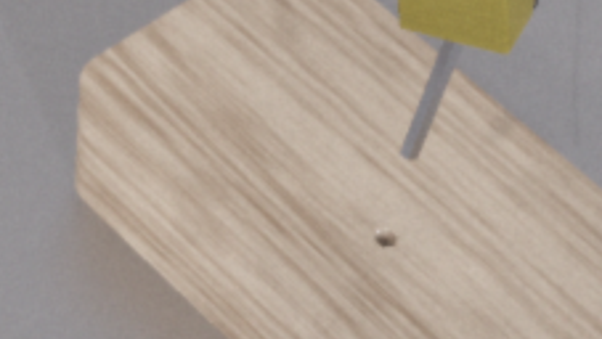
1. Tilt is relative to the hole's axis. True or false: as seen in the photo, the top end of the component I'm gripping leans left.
False

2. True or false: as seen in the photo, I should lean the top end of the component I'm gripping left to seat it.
True

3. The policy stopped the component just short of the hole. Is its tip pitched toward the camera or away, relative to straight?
Its tip is pitched toward the camera.

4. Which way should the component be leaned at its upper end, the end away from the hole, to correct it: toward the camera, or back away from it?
Toward the camera

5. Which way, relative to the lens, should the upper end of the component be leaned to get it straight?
Toward the lens
